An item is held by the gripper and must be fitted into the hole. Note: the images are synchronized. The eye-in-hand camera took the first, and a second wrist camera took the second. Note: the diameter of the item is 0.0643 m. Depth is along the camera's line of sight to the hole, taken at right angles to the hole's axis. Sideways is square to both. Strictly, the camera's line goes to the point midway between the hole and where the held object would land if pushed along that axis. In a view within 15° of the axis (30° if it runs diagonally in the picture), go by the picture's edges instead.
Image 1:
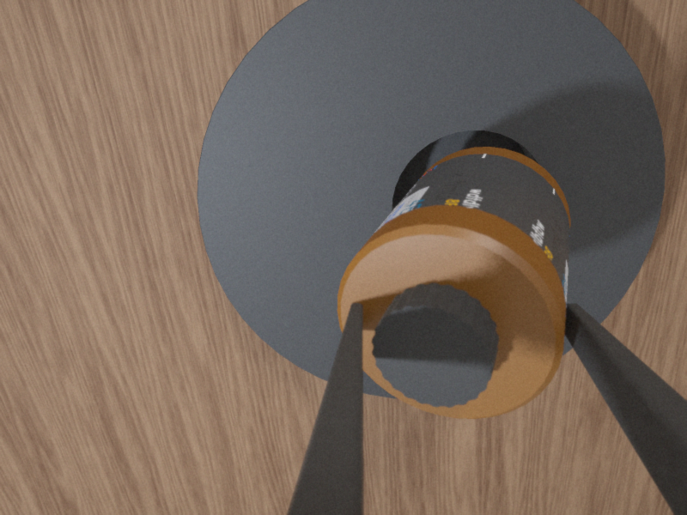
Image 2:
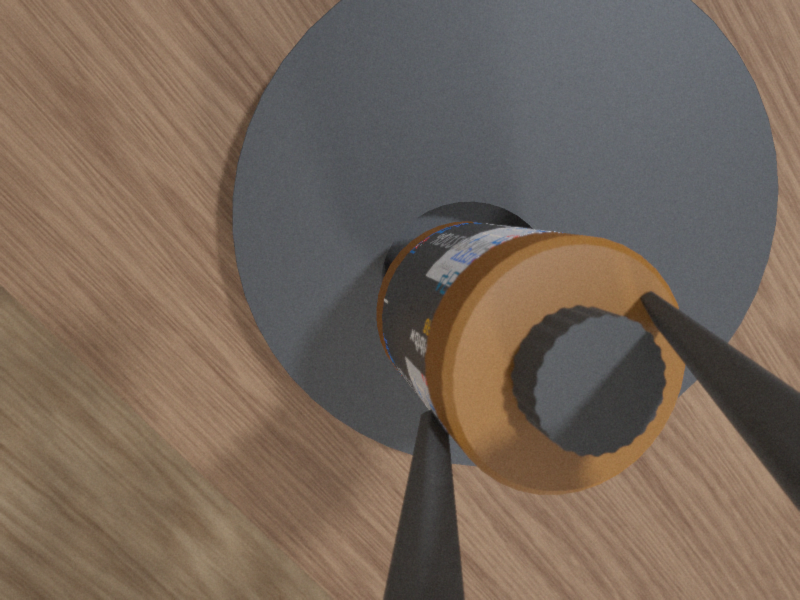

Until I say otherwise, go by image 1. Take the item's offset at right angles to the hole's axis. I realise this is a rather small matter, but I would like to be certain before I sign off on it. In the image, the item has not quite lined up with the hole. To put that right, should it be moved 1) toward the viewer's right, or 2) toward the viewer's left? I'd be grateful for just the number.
2
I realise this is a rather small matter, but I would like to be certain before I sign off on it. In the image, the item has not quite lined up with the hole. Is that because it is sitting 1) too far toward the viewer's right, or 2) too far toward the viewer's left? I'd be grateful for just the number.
1
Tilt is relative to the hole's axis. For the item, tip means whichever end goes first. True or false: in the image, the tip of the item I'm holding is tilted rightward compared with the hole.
True
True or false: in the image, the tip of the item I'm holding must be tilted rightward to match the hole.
False
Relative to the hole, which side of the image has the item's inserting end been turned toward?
Right
